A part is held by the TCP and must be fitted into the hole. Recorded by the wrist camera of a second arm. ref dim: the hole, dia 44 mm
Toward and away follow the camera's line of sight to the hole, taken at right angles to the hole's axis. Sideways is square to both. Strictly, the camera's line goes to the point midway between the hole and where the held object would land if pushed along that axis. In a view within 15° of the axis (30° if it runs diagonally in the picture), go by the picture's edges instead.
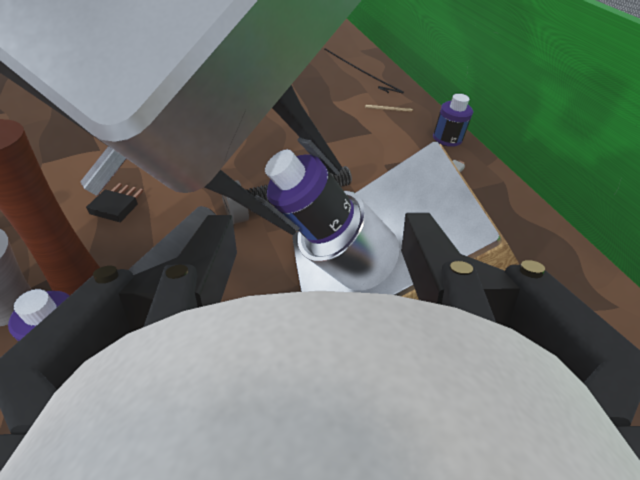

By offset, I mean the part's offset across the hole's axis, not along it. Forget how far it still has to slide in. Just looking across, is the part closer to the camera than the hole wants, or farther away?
closer

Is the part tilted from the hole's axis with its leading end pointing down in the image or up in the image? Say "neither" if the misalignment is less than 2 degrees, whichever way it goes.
Down
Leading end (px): (329, 220)
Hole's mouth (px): (329, 224)
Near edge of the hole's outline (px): (347, 240)
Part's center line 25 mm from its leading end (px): (308, 196)
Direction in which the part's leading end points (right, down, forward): [0.51, 0.53, 0.68]
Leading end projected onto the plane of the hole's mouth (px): (337, 227)
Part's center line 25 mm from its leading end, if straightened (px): (305, 199)
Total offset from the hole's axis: 7.9 mm
